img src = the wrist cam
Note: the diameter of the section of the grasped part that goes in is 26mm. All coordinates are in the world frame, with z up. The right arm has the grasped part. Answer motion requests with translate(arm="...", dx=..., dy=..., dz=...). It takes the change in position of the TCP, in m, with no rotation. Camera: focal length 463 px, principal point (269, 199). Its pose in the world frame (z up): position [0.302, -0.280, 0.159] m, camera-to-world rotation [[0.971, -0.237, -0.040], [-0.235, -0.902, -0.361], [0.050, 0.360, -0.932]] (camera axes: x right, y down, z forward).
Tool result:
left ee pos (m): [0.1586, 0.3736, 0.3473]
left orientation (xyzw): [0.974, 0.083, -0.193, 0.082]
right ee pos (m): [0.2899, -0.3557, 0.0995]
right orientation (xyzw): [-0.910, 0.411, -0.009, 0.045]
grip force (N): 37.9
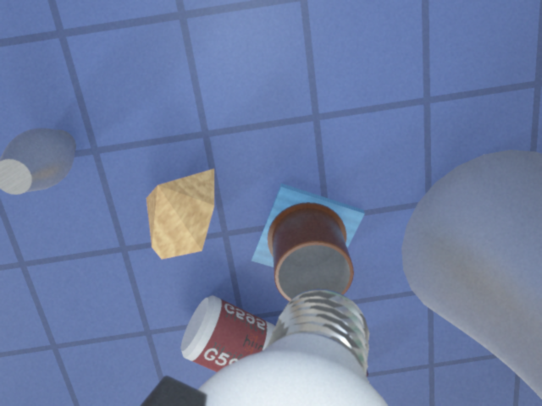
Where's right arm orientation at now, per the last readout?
[-0.910, 0.411, -0.009, 0.045]

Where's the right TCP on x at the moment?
0.2899

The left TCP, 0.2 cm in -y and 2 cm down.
translate(arm="left", dx=0.0000, dy=-0.0020, dz=-0.0200)
